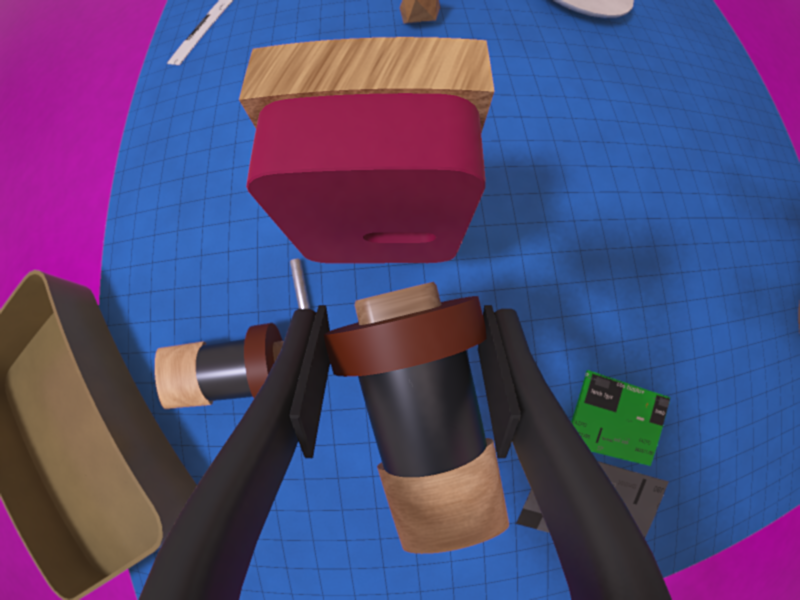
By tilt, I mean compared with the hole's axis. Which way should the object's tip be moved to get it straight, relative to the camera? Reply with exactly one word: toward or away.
away

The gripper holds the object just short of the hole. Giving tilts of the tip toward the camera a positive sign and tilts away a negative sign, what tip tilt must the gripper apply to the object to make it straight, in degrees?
-11°

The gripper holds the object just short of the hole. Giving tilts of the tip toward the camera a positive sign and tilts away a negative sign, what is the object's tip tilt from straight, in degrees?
+11°

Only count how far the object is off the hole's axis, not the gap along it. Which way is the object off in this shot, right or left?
It's off to the left.

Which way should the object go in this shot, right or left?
It should go right.

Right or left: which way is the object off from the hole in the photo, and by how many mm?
Left, 1 mm

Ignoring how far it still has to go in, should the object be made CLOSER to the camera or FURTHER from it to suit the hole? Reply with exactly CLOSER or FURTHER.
FURTHER

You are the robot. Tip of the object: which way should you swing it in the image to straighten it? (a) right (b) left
a
